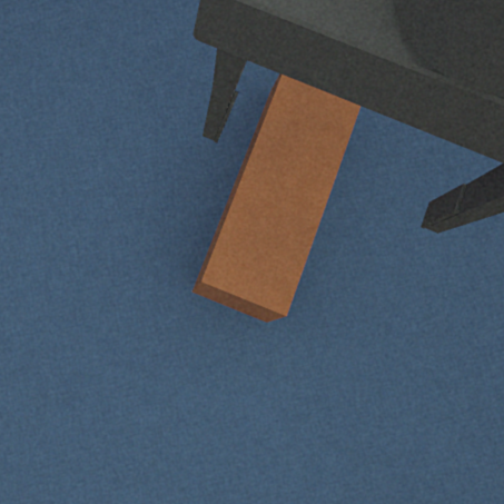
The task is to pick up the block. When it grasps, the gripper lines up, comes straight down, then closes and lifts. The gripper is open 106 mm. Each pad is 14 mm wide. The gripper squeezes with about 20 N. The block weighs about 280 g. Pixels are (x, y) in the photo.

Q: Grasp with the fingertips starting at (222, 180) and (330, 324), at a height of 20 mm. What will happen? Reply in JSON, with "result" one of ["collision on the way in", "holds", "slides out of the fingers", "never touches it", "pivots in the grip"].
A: {"result": "pivots in the grip"}
